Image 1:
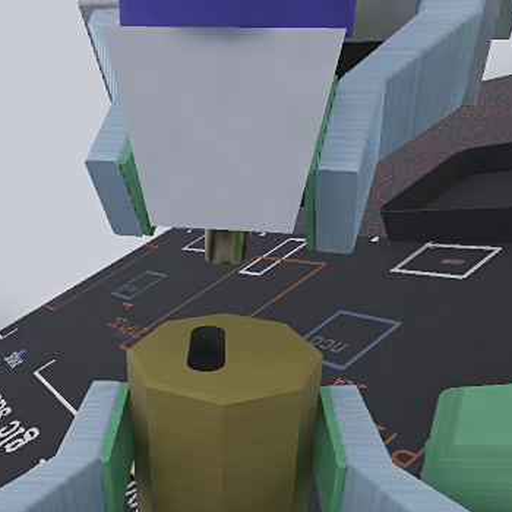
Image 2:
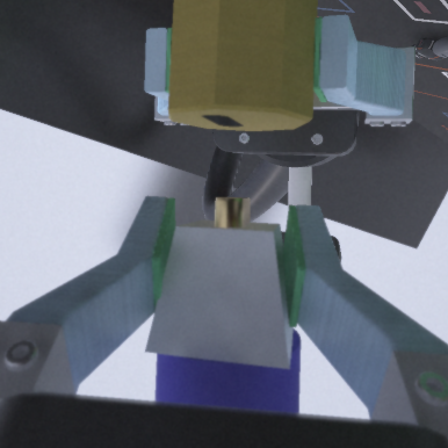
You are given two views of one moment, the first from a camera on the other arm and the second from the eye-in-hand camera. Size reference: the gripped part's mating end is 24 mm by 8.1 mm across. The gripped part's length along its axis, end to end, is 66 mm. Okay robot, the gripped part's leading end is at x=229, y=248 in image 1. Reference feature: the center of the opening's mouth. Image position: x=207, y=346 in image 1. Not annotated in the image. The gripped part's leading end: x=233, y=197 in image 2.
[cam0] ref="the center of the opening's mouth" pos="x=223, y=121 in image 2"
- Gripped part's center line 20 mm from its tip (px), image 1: x=232, y=150
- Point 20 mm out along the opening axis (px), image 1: x=207, y=263
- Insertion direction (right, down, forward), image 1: [0.00, 0.90, 0.44]
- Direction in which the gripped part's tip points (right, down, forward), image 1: [-0.02, 0.90, 0.44]
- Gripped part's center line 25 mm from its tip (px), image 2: x=231, y=281
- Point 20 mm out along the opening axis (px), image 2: x=220, y=186
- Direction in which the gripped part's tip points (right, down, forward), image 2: [0.04, -1.00, 0.05]
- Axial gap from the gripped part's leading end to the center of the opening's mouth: 23 mm
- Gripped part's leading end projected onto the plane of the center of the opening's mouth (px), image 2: x=237, y=121
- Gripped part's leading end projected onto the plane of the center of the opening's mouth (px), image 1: x=227, y=346

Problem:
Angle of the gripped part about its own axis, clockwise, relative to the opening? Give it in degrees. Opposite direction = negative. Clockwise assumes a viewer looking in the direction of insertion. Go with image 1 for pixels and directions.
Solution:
7

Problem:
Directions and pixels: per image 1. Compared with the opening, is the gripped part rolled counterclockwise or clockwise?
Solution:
Clockwise

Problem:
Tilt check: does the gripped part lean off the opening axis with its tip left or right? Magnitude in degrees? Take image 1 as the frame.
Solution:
1 degree left

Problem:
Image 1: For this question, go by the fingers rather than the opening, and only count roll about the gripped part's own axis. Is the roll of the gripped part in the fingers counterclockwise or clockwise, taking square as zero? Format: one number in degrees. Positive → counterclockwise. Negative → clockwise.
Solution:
9

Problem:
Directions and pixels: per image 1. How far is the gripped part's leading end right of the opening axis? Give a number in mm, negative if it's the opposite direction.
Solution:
5

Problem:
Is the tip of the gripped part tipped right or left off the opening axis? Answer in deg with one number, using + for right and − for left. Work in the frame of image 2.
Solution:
-1

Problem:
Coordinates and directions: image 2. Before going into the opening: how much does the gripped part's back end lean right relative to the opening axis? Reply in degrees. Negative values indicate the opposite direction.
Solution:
1
